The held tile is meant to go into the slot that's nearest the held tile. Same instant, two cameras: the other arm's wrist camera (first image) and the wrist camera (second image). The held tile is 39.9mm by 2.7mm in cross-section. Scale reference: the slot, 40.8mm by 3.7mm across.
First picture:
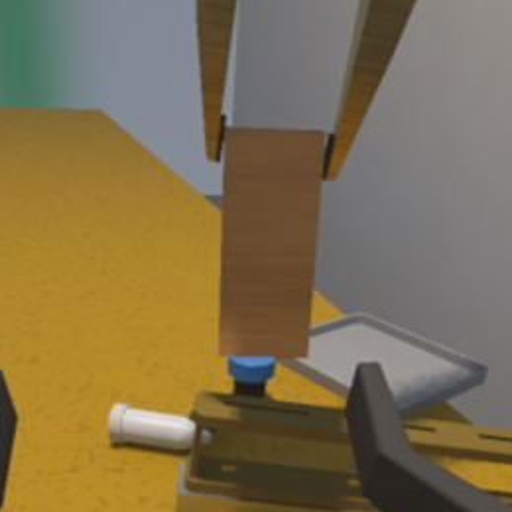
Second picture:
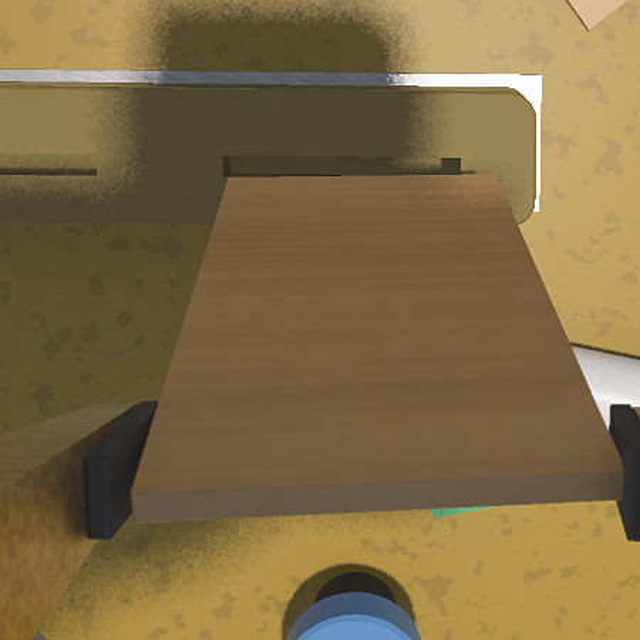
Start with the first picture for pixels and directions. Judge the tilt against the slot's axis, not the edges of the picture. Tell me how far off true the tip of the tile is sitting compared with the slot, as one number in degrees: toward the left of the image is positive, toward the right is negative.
-8°
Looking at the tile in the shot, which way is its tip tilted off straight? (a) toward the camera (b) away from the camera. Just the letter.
a
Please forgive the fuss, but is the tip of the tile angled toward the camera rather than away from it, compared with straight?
Yes
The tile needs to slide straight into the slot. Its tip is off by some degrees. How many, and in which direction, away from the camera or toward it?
9 degrees, toward the camera.
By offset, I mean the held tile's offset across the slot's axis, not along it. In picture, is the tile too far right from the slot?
No
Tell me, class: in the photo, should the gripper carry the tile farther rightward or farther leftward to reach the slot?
It should carry it farther rightward.
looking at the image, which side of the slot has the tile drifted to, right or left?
left
